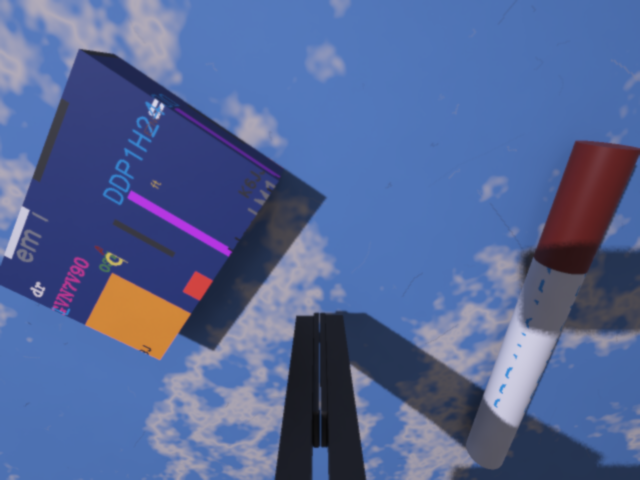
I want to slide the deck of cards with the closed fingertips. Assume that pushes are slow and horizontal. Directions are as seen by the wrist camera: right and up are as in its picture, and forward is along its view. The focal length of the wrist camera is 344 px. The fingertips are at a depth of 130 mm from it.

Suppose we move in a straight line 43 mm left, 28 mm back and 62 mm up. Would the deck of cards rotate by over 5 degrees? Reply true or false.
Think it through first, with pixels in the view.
The push goes from (319, 328) to (173, 144).
In the view, it goes mostly up.
The center of mass is at (140, 225).
The push's line passes right of the center of mass.
Pushing up, right of the center of mass, turns it counterclockwise.
Answer: true
